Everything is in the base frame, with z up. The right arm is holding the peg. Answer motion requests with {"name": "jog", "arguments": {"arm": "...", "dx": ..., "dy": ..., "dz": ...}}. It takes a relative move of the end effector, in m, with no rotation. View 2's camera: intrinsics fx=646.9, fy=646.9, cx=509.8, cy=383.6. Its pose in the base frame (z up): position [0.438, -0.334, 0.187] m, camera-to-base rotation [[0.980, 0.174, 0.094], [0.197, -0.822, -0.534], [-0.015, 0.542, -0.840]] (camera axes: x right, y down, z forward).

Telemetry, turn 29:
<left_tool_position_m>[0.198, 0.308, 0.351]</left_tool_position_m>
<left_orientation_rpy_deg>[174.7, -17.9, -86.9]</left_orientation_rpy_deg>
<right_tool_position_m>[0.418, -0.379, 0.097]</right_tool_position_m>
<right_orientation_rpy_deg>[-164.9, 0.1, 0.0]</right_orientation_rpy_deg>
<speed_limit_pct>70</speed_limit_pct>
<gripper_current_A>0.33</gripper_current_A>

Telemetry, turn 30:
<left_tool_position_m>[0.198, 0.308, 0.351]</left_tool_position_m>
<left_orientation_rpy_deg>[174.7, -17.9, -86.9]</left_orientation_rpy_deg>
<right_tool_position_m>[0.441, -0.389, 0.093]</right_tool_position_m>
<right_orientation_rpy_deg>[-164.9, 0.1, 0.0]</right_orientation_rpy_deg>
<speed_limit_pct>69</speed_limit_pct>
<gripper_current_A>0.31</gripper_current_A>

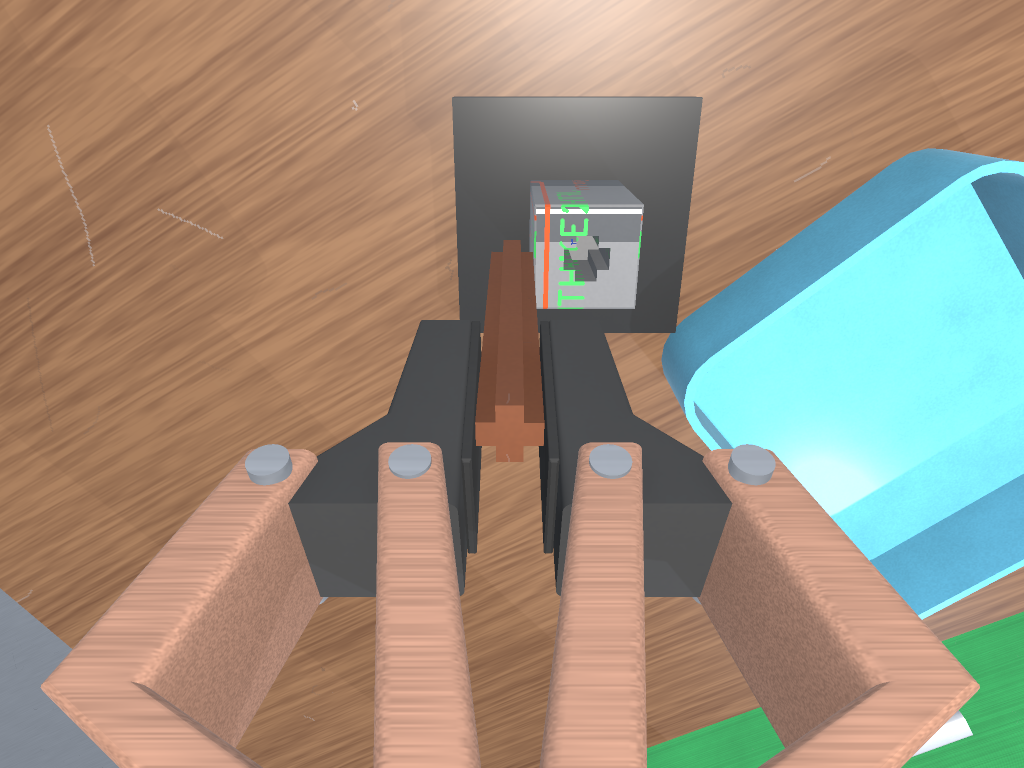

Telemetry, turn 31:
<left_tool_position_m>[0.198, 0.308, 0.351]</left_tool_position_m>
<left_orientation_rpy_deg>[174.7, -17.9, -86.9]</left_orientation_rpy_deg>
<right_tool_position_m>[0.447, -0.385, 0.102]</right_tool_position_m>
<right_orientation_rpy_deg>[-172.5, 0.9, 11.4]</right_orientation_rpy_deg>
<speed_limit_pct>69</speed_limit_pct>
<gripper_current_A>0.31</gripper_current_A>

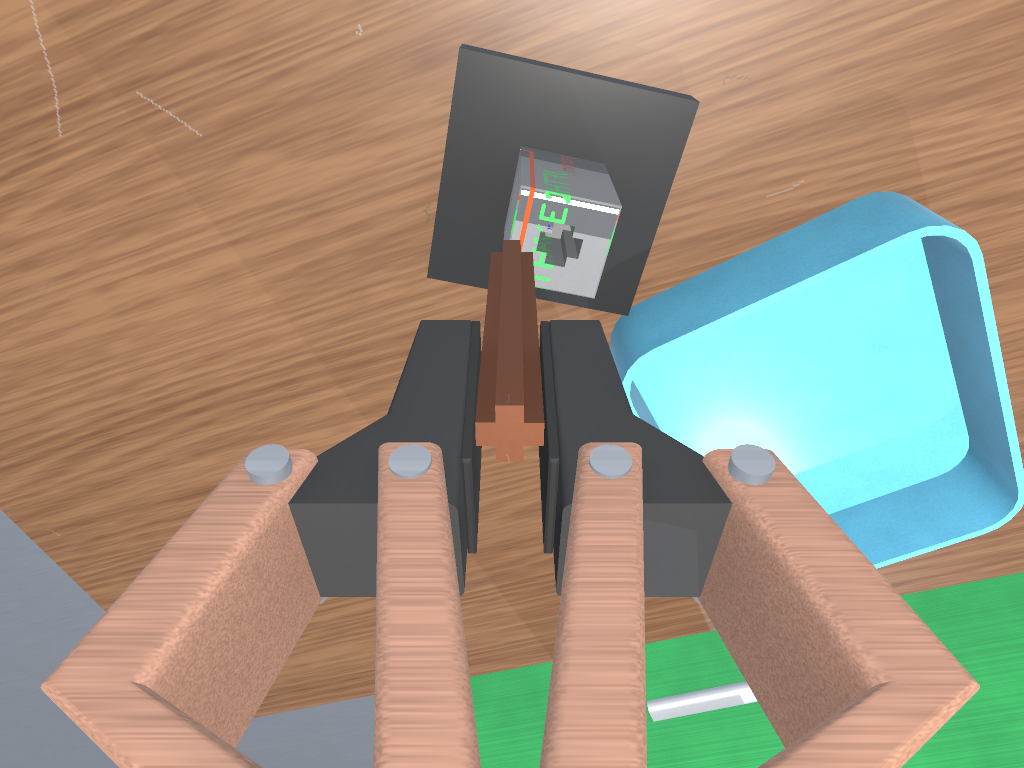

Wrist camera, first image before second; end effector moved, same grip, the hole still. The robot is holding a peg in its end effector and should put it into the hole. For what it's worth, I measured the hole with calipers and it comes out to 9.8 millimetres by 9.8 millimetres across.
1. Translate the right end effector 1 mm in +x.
{"name": "jog", "arguments": {"arm": "right", "dx": 0.001, "dy": 0.000, "dz": 0.000}}

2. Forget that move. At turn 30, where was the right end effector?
[0.441, -0.389, 0.093]
